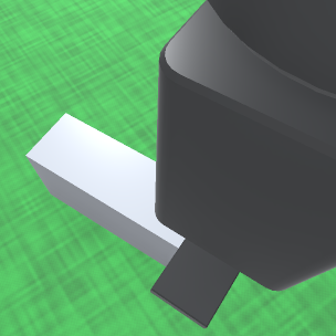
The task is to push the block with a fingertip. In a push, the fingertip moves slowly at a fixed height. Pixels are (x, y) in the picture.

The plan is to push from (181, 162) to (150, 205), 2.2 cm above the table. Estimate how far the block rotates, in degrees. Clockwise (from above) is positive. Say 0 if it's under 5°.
21
